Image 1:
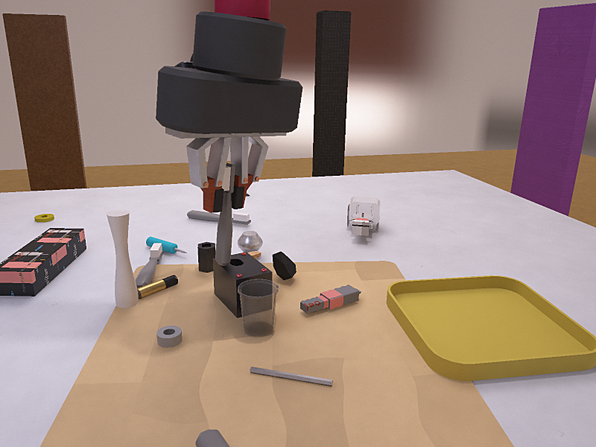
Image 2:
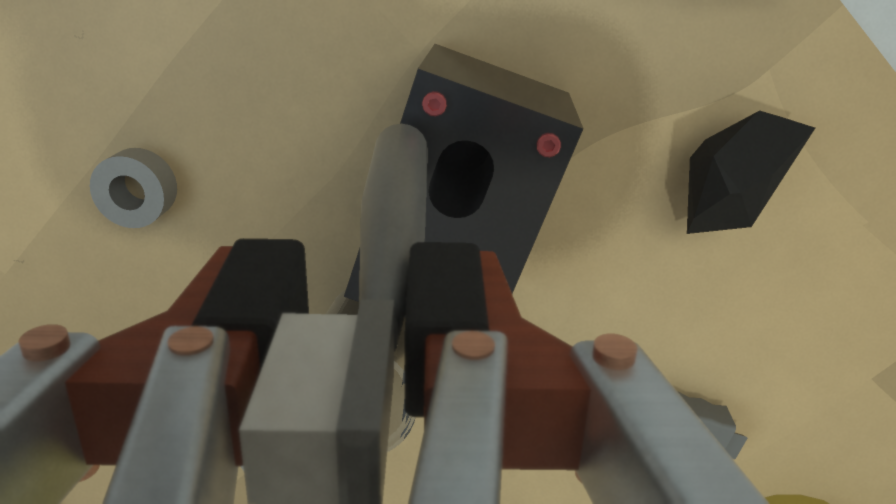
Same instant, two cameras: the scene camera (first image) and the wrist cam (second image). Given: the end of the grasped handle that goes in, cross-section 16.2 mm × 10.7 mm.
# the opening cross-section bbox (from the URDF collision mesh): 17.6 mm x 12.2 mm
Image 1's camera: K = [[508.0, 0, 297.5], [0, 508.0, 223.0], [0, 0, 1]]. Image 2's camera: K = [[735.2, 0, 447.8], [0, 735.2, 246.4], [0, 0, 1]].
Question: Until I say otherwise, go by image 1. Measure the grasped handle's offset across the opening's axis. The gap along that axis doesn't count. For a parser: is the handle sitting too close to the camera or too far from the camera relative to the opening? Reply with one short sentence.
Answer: It is too close to the camera.

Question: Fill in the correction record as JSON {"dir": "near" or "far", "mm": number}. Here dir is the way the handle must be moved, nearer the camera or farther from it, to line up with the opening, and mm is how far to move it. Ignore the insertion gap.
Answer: {"dir": "far", "mm": 4}

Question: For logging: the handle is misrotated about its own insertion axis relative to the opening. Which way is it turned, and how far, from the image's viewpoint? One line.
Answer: counterclockwise 17 degrees

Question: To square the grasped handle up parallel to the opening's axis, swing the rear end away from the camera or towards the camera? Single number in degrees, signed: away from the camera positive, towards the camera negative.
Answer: -1

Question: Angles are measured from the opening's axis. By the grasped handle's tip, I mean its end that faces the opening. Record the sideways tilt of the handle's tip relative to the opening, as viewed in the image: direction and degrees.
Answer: Left, 5°

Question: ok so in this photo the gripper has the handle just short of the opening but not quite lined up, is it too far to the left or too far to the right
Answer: too far to the left

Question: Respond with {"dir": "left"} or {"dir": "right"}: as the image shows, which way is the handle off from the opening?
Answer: {"dir": "left"}
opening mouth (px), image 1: [236, 262]
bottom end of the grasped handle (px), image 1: [222, 264]
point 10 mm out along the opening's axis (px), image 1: [235, 252]
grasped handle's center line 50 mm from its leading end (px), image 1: [226, 213]
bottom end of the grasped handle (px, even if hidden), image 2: [402, 155]
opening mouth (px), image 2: [461, 180]
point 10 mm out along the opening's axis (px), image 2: [458, 195]
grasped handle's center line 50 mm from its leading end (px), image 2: [387, 261]
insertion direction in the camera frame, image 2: [0.07, -0.39, 0.92]
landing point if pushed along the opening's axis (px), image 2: [402, 155]
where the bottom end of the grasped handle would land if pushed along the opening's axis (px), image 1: [222, 264]

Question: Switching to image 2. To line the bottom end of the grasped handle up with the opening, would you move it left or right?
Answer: right

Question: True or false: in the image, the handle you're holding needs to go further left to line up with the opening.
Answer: False
